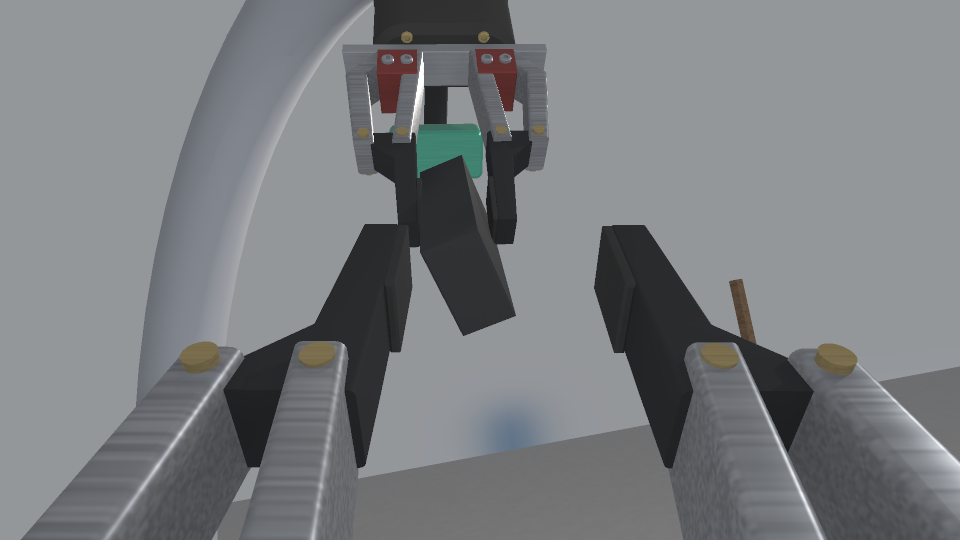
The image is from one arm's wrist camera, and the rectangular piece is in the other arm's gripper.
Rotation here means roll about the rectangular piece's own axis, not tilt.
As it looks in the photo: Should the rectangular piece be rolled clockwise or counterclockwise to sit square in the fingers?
Clockwise
